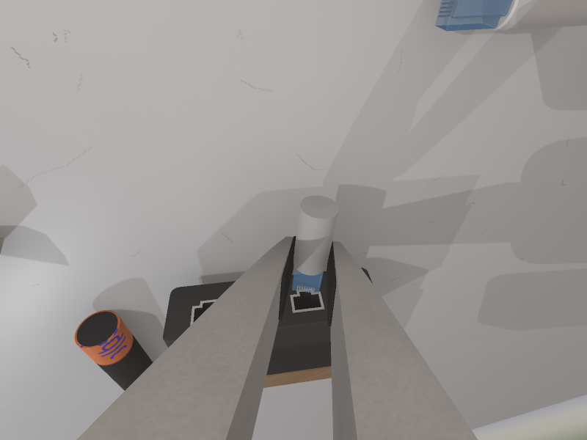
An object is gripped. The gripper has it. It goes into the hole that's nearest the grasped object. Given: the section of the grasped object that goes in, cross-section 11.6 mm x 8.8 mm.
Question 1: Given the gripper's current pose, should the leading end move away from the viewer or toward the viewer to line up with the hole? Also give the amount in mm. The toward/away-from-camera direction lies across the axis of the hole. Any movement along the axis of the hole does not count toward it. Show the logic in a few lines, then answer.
Leading end at (305, 286), hole at (307, 301)
Gap along the axis ≈ 7.0 mm
Pushed straight in, it lands at (305, 295)
Its miss has a component of 6.5 px away from the viewer
Scale that way ≈ 1.91 px/mm
Offset = 6.5 / 1.91 = 3.4 mm
=> toward, 3.4 mm
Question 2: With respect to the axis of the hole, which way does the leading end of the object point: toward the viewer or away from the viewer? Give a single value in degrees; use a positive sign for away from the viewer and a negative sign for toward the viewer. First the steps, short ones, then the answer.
Leading end at (305, 286)
30 mm back along its center line: (314, 236)
If it were straight, that would be at (308, 239)
The difference has a component of 3.7 px away from the viewer
At about 1.91 px/mm, that's 3.7 / 1.91 = 1.9 mm
Its rear end leans asin(1.9 / 30) = 4° that way, so its leading end points toward the viewer
=> -4
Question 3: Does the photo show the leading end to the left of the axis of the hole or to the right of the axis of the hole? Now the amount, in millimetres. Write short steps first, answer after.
Leading end at (305, 286), hole at (307, 301)
Gap along the axis ≈ 7.0 mm
Pushed straight in, it lands at (305, 295)
Its miss has a component of 2.3 px to the left
Scale that way ≈ 2.21 px/mm
Offset = 2.3 / 2.21 = 1.0 mm
=> left, 1.0 mm
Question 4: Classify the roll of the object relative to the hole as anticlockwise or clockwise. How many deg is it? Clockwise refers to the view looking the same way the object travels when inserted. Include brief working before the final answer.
Across its leading end, its midline runs from (292, 284) to (318, 288)
Matched to the hole, that would run from (292, 287) to (318, 285)
So it's rolled about 15° clockwise
=> clockwise, 15°
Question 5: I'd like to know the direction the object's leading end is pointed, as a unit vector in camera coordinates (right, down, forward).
[-0.09, 0.77, 0.63]
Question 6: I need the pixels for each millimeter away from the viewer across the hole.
1.9
